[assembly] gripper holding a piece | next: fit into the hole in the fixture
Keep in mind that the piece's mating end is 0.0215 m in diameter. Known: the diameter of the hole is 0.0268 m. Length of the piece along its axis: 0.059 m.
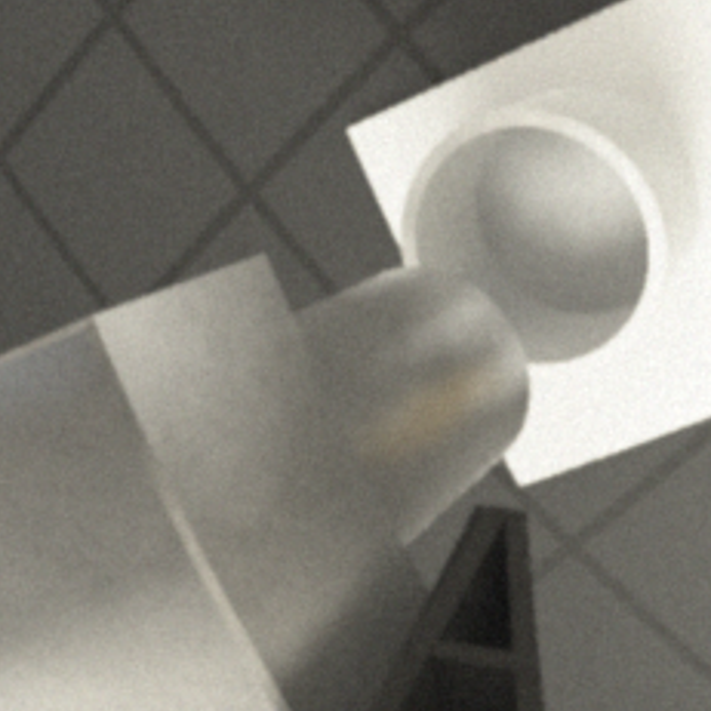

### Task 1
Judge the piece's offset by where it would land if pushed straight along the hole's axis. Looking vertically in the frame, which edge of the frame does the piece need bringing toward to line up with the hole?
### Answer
The top edge
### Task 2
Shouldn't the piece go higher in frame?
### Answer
Yes
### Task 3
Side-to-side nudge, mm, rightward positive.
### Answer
5.2 mm
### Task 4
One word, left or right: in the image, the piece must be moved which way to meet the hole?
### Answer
right
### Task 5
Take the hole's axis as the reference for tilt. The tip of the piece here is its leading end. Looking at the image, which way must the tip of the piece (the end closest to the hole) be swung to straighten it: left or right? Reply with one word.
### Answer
left
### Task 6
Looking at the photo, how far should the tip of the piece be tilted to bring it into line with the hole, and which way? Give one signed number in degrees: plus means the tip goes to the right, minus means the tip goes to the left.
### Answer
-5.2°
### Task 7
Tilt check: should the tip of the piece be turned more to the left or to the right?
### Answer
left
